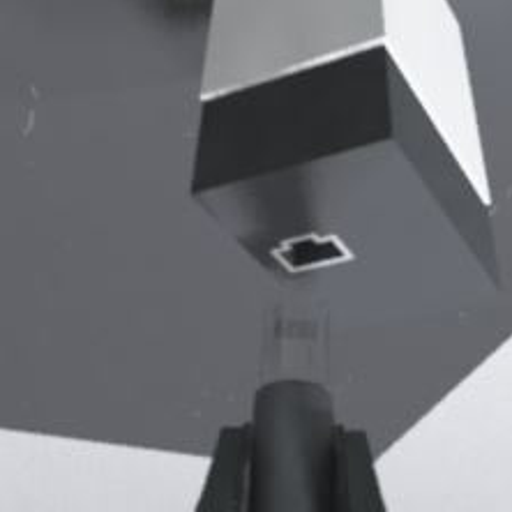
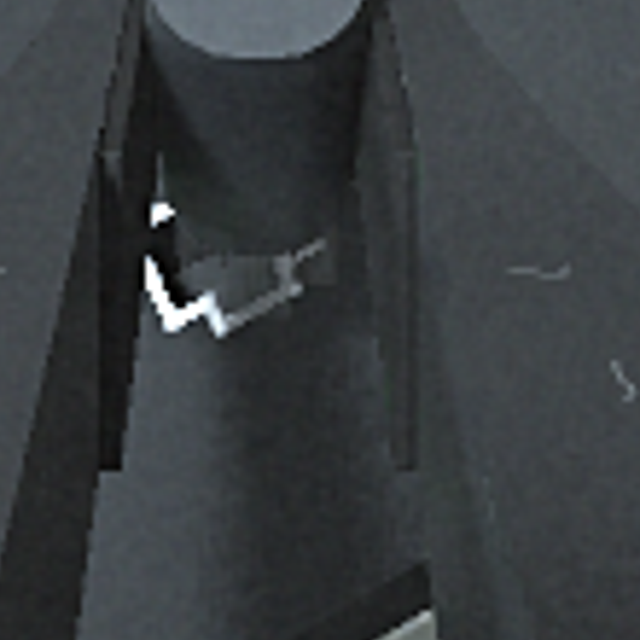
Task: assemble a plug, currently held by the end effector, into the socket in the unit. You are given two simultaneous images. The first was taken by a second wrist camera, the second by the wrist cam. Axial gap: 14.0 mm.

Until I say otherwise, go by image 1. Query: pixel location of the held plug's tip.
(296,309)

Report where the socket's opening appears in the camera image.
(312,254)

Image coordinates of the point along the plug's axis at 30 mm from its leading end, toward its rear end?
(291,495)

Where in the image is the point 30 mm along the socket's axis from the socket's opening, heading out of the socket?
(310,413)

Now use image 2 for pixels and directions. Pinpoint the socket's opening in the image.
(221,237)

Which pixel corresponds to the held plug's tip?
(257,242)

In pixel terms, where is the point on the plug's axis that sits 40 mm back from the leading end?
(257,25)

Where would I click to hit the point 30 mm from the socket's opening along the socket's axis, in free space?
(216,95)

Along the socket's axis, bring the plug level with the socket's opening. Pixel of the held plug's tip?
(257,301)

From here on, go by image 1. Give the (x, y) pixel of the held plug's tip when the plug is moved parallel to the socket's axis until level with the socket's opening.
(297,240)

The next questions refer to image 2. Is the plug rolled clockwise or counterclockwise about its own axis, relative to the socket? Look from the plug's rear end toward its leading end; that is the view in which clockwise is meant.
clockwise

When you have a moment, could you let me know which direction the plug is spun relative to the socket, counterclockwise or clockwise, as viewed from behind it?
Clockwise

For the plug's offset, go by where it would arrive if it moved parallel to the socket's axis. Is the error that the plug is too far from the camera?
No

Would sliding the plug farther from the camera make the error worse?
No
